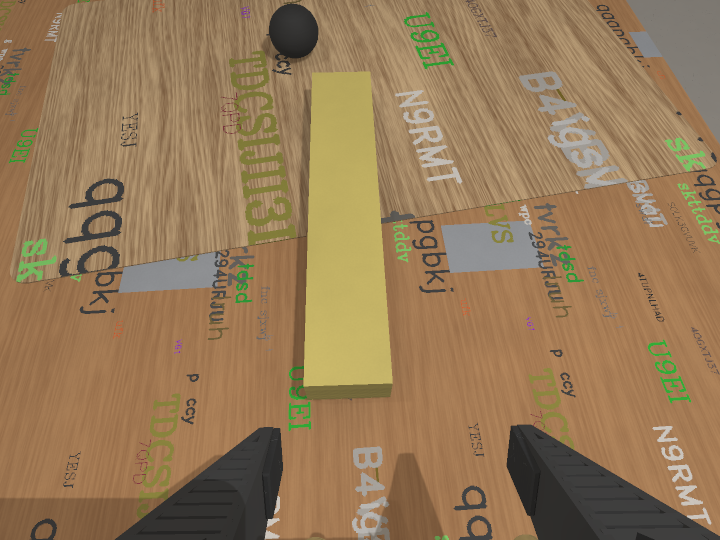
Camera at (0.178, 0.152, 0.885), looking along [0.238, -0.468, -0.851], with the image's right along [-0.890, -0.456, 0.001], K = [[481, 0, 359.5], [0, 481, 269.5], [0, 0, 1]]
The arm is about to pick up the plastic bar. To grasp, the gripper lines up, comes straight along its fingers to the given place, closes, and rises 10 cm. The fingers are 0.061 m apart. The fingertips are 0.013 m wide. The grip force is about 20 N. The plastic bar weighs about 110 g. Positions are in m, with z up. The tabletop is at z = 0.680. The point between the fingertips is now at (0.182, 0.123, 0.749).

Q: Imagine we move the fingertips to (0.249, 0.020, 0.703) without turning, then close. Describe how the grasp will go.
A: It slips out as the fingers close.

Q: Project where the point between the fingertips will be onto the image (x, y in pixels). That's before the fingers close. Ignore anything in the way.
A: (352, 204)
